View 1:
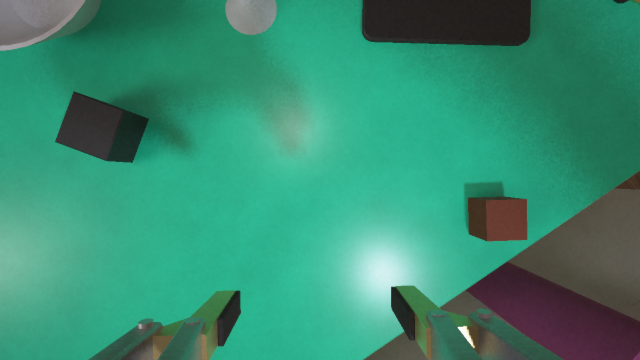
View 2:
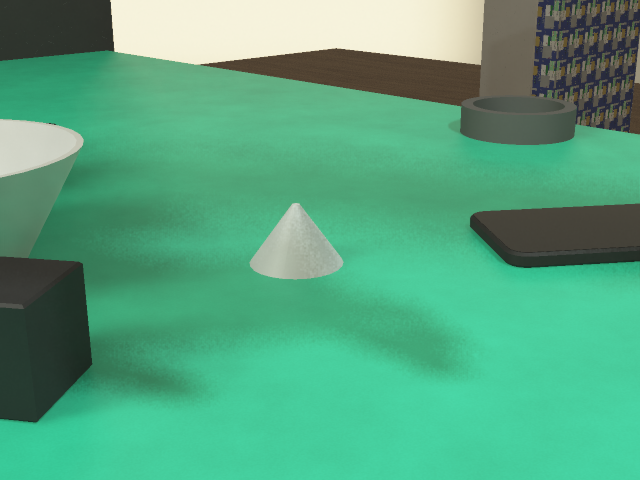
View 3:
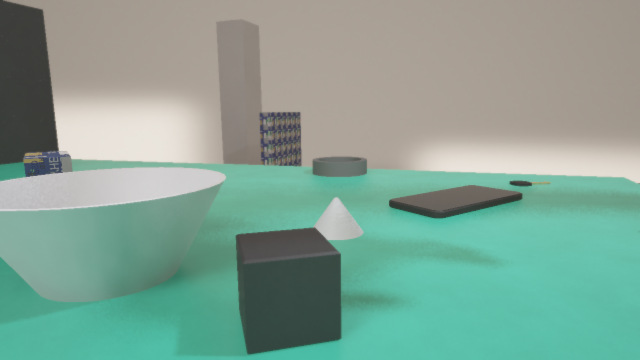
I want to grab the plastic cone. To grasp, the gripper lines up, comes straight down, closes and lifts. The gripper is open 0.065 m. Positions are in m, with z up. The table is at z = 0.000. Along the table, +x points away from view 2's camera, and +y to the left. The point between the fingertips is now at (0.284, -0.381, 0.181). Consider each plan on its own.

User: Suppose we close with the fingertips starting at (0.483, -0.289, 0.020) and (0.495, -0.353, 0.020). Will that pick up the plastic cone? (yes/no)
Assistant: no

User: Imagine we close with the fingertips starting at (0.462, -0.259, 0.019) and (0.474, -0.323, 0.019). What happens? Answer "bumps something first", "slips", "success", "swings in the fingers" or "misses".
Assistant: slips

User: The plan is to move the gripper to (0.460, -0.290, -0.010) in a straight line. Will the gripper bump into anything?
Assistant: Yes

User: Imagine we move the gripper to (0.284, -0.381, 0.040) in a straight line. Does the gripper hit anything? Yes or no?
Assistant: No

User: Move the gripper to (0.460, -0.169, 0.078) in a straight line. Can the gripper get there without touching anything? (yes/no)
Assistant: yes
